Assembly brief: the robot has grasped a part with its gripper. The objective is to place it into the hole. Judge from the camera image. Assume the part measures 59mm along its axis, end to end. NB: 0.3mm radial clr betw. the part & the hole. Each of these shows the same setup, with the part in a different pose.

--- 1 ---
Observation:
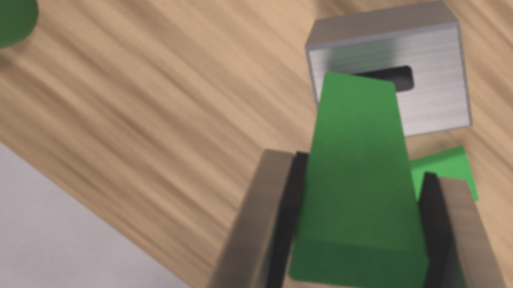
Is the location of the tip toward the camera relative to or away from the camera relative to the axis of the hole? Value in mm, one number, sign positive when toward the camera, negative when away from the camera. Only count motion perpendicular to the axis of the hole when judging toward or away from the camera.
-0.5
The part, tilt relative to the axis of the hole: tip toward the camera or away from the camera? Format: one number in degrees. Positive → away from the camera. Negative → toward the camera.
-1
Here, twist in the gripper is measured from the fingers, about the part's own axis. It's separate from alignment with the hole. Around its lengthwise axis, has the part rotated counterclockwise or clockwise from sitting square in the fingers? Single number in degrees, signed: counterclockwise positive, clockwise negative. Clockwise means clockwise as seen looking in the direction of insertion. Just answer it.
0
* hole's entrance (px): (377, 82)
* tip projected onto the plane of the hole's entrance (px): (358, 85)

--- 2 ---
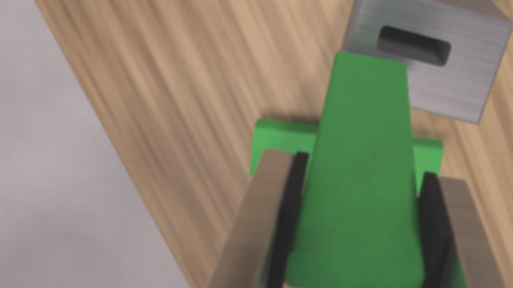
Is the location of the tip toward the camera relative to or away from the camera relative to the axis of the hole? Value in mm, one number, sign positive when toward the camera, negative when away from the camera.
-3.6
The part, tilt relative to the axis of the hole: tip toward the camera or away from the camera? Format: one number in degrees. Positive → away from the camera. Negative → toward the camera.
-6
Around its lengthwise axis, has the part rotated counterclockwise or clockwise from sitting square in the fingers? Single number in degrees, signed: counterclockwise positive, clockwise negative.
0
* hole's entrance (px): (413, 46)
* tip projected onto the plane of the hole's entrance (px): (369, 65)

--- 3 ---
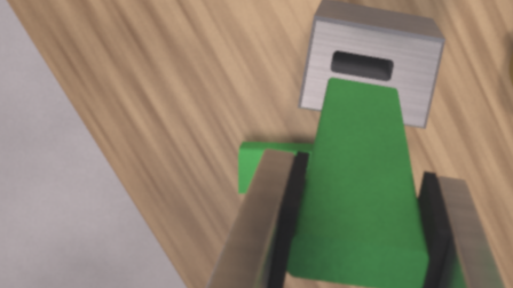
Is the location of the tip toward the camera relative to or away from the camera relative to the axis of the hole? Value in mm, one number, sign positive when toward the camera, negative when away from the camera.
0.0
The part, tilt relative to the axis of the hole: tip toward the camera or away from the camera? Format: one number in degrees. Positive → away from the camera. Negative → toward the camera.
0
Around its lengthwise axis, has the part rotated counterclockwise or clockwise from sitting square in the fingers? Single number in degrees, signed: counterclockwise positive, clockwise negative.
0
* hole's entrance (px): (362, 66)
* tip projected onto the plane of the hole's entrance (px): (362, 66)

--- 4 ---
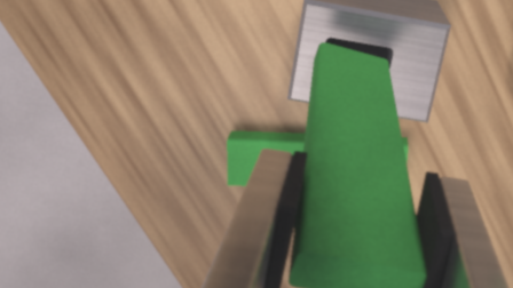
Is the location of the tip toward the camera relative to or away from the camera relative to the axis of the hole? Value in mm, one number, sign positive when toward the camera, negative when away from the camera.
1.7
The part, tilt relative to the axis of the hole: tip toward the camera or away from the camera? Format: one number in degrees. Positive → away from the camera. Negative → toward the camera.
-7
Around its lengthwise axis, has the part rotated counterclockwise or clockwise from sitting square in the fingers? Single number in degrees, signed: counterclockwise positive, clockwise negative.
-8
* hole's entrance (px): (358, 54)
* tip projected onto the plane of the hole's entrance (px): (352, 48)

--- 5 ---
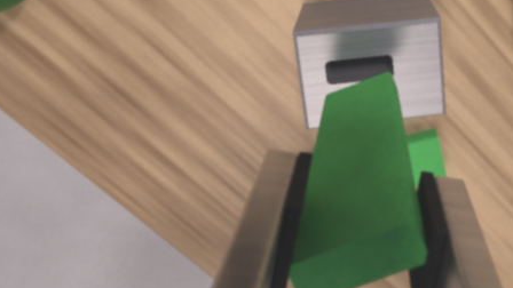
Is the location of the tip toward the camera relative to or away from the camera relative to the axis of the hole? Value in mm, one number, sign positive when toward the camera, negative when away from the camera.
-2.1
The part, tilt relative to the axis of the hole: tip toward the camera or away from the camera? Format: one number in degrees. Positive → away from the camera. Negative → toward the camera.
5
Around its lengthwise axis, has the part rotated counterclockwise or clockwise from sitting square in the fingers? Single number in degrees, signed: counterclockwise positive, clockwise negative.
31
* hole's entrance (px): (359, 69)
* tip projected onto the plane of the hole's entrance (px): (360, 77)

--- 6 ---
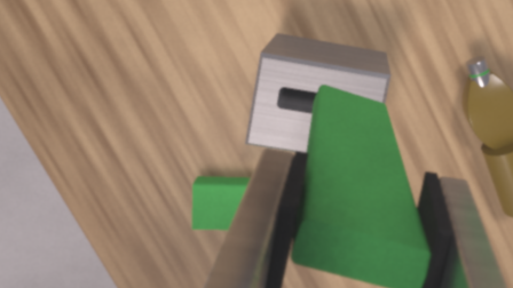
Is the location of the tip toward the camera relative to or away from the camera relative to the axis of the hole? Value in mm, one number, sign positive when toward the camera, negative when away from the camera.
9.9
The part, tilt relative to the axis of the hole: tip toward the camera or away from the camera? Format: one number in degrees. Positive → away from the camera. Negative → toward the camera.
2
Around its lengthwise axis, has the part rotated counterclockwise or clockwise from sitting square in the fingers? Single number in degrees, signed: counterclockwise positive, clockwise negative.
-9
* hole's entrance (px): (308, 102)
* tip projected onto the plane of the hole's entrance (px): (352, 77)

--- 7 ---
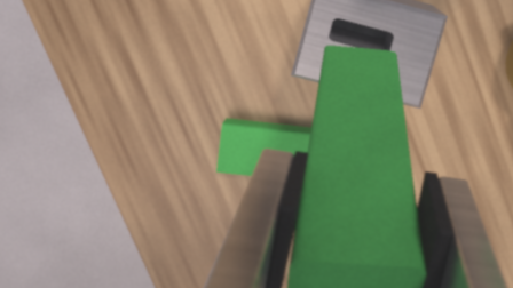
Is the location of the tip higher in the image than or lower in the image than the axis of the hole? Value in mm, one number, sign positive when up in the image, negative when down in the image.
-1.6
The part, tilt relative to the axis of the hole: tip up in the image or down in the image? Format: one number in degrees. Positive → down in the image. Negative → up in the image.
-16
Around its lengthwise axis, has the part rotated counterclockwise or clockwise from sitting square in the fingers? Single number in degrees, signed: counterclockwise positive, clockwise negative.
4
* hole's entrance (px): (361, 36)
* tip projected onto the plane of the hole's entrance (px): (359, 42)

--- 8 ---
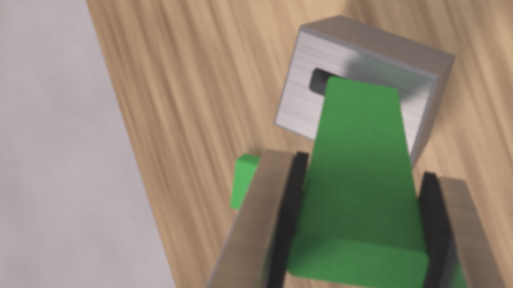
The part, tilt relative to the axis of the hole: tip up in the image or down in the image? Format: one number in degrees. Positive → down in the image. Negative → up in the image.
-6
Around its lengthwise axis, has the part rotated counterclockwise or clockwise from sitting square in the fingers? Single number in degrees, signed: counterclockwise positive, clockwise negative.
-1
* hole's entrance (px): (342, 90)
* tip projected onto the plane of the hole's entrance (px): (366, 90)
